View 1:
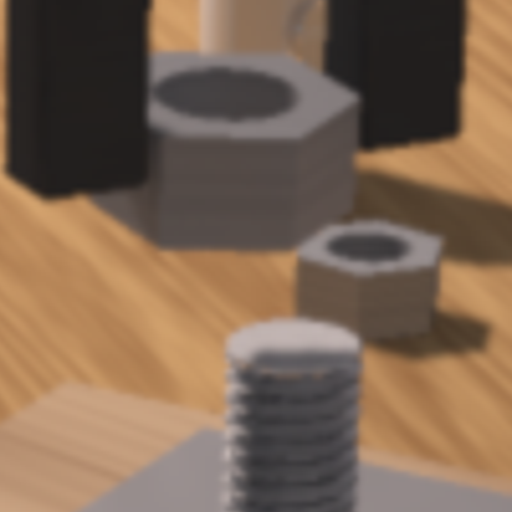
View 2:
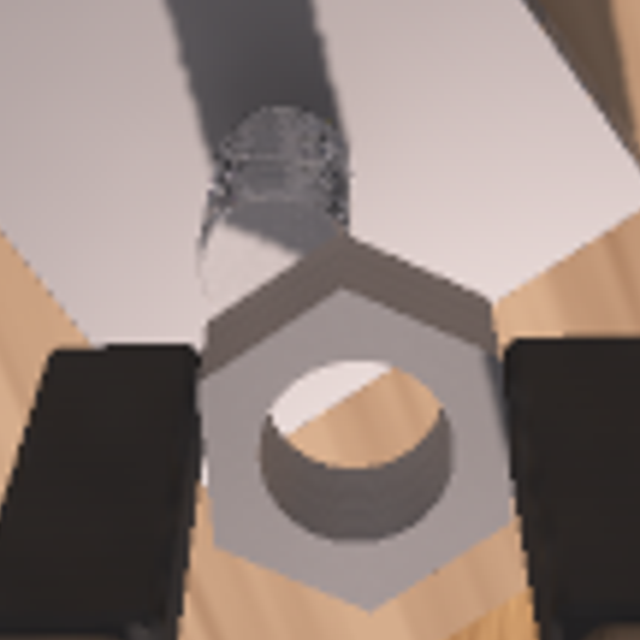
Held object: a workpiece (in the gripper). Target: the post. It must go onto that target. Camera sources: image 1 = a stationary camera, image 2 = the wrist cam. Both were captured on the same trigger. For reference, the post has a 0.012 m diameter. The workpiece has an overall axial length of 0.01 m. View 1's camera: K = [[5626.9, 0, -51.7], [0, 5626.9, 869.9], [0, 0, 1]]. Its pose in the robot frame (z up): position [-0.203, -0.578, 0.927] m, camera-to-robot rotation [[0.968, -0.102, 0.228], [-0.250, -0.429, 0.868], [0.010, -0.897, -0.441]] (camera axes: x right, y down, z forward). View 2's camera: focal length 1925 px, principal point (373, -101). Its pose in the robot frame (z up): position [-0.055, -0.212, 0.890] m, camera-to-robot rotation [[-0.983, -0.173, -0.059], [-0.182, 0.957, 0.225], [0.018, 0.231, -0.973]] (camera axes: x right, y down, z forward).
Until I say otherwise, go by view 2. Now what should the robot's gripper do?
Tilt the workpiece's back end 3 deg further from the camera, pivoting on its leading end. Shift the workpiece 6 mm to the left and 3 mm nearer to the camera. Then slide it straight on.
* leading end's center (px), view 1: (221, 208)
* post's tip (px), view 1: (294, 342)
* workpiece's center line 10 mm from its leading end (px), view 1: (226, 96)
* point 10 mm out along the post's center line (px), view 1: (299, 230)
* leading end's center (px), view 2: (354, 383)
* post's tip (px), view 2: (276, 268)
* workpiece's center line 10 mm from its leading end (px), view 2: (356, 451)
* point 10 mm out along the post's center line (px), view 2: (271, 328)
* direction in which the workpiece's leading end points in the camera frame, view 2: [-0.02, -0.18, 0.98]
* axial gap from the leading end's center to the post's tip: 12 mm
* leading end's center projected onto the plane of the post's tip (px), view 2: (353, 309)
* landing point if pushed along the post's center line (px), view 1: (216, 339)
